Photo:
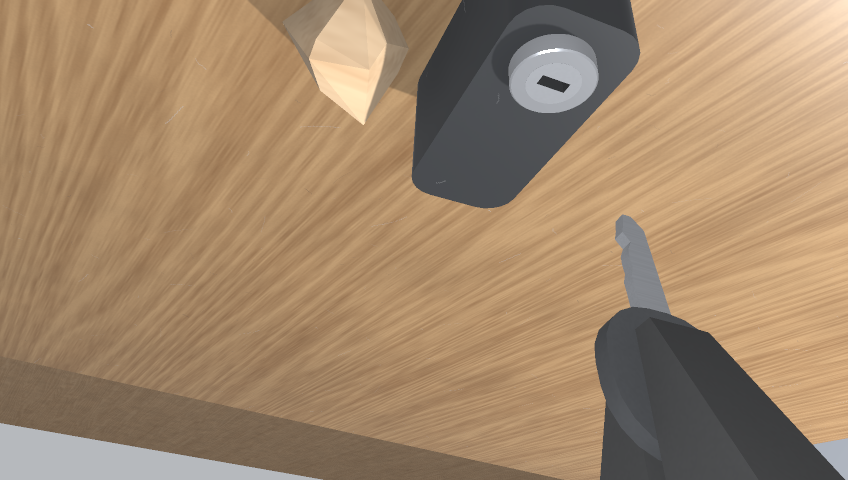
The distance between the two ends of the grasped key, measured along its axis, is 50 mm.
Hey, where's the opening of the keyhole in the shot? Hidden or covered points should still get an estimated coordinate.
(553, 84)

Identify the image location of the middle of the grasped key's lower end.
(623, 219)

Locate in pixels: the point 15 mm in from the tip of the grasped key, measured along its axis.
(640, 278)

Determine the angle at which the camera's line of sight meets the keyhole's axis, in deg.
45

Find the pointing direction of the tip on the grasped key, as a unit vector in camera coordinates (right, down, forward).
[-0.02, -0.75, 0.66]

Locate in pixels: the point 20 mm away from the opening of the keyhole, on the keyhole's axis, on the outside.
(559, 153)

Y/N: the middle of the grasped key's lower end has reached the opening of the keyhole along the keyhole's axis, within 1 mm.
No

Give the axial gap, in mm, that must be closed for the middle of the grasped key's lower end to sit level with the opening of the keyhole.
34.7 mm

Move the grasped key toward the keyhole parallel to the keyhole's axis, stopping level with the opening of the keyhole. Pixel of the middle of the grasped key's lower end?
(604, 92)

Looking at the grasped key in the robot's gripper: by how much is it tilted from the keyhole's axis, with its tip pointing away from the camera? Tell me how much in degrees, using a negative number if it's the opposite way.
+8

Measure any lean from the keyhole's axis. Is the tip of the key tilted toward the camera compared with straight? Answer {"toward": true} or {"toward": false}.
{"toward": false}

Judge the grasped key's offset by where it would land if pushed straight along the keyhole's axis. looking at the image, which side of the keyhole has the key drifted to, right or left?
right

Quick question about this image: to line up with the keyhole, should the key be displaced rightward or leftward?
It should be displaced leftward.

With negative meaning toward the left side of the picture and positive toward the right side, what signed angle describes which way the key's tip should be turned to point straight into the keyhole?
+6°

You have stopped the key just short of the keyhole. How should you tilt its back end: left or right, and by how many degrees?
Left, 6°

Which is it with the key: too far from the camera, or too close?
Too far from the camera, 5.4 mm.
